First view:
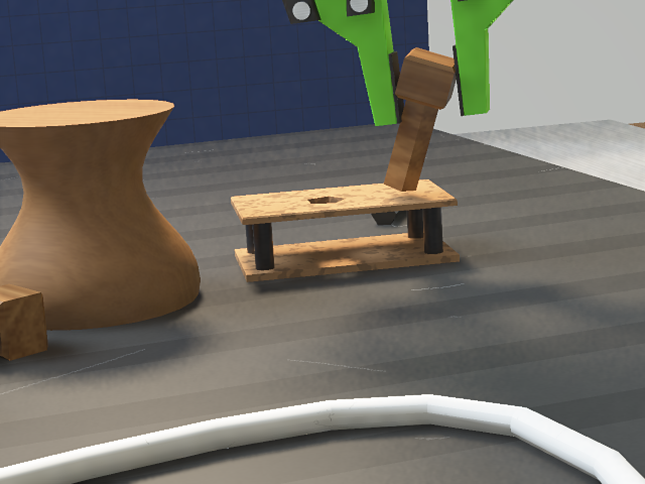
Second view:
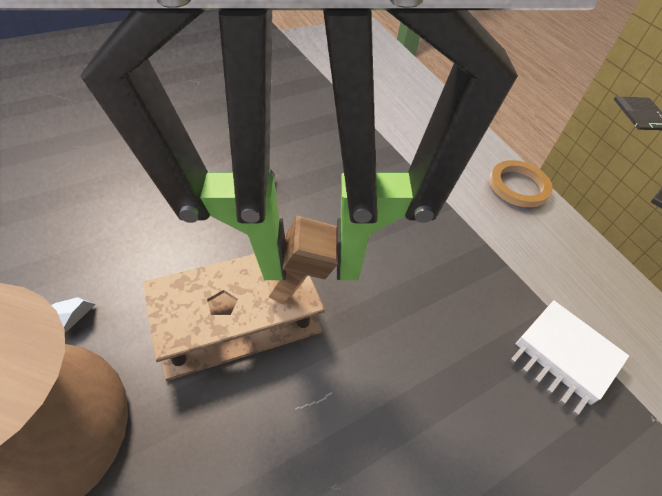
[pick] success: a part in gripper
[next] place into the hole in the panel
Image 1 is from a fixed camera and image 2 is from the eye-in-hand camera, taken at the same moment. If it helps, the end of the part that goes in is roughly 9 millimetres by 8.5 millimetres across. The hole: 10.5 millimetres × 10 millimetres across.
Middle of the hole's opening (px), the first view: [325, 200]
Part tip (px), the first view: [399, 185]
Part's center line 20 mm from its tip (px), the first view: [418, 114]
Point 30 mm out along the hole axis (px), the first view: [318, 87]
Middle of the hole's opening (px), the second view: [222, 303]
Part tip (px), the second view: [279, 292]
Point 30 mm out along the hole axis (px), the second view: [211, 248]
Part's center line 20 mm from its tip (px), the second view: [299, 264]
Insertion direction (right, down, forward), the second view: [-0.09, 0.62, 0.78]
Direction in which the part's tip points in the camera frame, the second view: [-0.39, 0.51, 0.77]
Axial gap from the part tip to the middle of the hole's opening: 2.9 mm
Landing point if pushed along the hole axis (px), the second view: [279, 296]
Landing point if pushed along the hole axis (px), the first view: [399, 196]

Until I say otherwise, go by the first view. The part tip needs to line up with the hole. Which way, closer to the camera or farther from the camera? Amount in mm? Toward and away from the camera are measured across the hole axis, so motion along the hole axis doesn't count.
0.1 mm farther

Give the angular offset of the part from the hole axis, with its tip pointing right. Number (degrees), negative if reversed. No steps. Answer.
-17

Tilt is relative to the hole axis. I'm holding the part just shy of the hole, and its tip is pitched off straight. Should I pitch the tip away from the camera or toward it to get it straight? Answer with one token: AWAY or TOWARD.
TOWARD

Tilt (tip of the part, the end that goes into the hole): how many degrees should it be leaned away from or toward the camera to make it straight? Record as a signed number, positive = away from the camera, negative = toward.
-8°

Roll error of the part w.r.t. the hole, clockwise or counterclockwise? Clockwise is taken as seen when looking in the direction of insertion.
Clockwise
